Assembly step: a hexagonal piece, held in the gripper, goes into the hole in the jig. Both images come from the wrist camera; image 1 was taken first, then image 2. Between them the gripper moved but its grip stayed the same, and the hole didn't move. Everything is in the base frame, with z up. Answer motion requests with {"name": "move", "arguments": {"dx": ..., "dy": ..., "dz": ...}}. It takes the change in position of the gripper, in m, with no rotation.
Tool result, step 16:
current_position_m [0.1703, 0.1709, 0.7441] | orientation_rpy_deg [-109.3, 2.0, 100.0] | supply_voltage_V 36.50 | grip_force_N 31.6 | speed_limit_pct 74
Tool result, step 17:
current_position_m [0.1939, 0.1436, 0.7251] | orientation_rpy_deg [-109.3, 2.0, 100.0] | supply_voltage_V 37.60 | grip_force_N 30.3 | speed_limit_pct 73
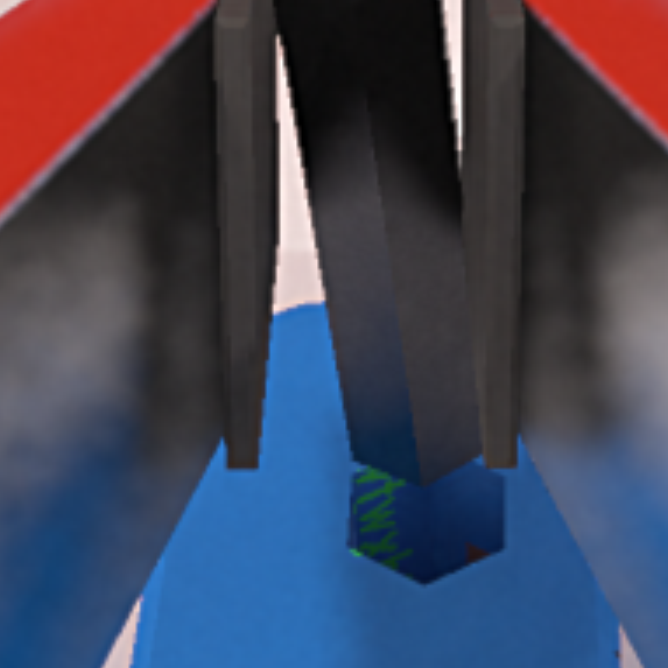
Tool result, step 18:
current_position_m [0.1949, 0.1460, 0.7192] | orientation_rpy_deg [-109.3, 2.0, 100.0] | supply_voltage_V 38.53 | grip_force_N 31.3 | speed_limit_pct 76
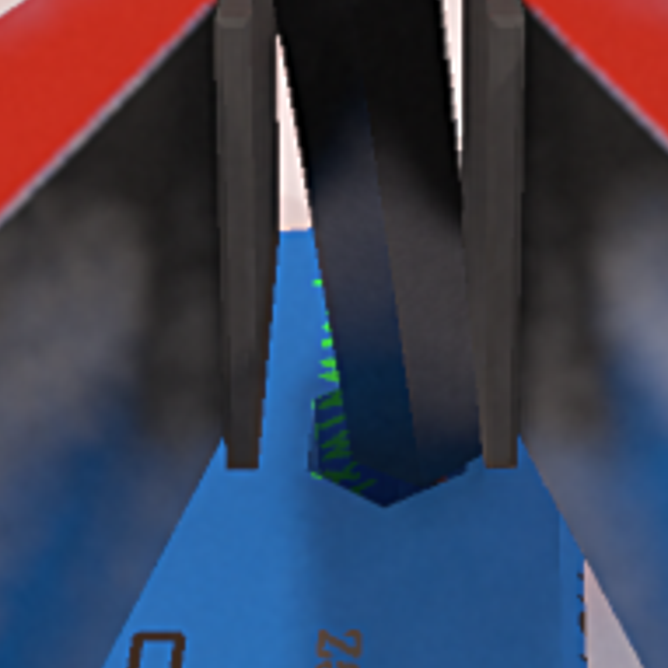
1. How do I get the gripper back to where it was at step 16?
{"name": "move", "arguments": {"dx": -0.0246, "dy": 0.0249, "dz": 0.0249}}
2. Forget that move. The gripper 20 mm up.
{"name": "move", "arguments": {"dx": 0.0000, "dy": 0.0000, "dz": 0.0200}}
